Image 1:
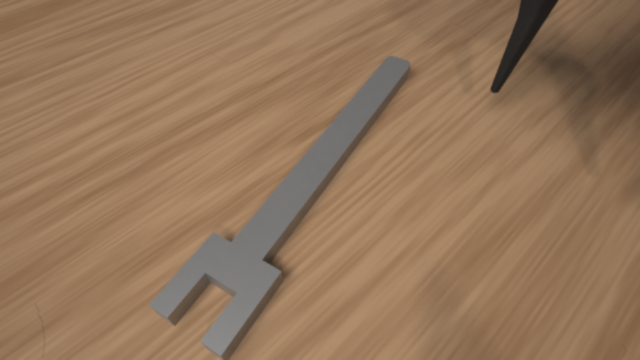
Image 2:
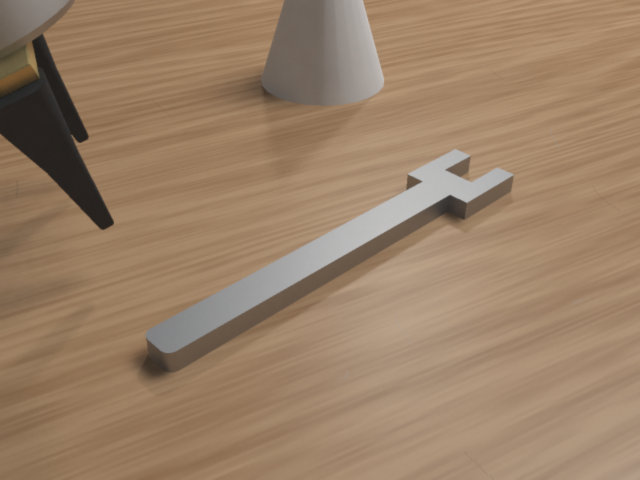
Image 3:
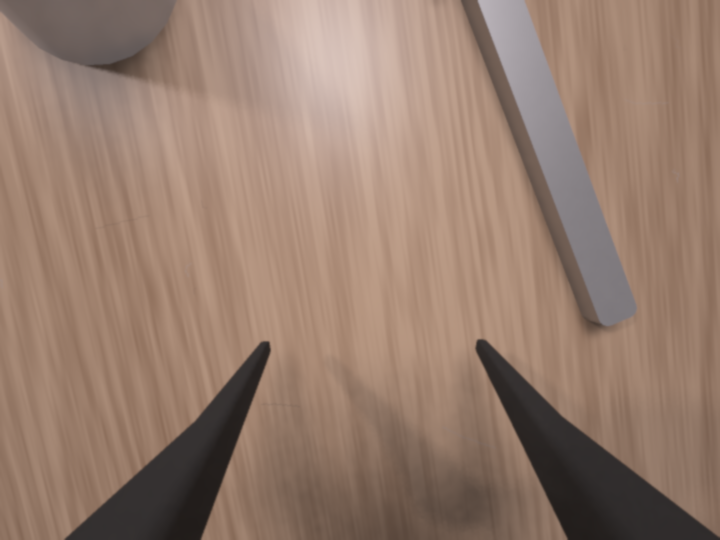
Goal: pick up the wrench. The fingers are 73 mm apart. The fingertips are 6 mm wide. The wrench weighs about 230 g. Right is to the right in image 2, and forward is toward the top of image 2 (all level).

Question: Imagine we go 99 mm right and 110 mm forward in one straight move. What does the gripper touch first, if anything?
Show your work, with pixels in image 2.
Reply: Path of the gripper's tip: (94, 179) to (328, 77)
Height above the table: 20 mm to 20 mm
After 130 mm, a finger hits the cone at (285, 57).
Answer: The cone
